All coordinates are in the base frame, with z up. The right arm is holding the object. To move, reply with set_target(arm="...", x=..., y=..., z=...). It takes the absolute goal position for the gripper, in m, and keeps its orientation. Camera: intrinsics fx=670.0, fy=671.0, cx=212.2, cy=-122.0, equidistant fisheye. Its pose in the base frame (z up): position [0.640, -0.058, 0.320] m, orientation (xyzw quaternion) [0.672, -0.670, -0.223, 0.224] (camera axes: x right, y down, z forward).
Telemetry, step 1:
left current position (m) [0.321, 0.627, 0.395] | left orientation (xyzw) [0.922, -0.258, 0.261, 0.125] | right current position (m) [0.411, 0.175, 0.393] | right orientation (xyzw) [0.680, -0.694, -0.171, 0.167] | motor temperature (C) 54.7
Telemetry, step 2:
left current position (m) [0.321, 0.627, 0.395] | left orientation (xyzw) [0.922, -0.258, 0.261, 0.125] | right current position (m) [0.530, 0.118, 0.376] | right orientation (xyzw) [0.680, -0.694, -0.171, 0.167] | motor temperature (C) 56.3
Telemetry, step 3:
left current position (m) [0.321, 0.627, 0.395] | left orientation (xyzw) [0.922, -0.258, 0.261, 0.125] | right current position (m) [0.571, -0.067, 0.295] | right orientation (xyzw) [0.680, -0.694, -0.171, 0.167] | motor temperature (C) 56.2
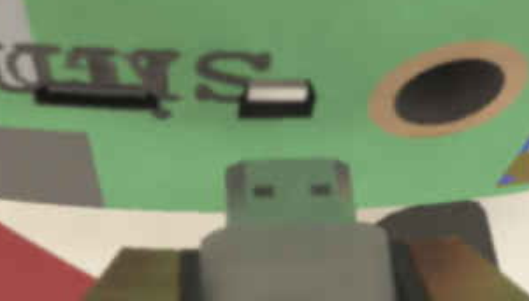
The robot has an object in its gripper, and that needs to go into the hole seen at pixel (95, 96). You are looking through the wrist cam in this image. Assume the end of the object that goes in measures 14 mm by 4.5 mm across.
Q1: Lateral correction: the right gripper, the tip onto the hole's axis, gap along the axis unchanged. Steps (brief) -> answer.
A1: Now at [0.571, -0.067, 0.295]
Move by [0.006, 0.021, 0.000]
x: 0.571 + 0.006 = 0.577
y: -0.067 + 0.021 = -0.046
z: 0.295 + 0.000 = 0.295
So: set_target(arm="right", x=0.577, y=-0.046, z=0.295)

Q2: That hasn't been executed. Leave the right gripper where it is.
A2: set_target(arm="right", x=0.571, y=-0.067, z=0.295)
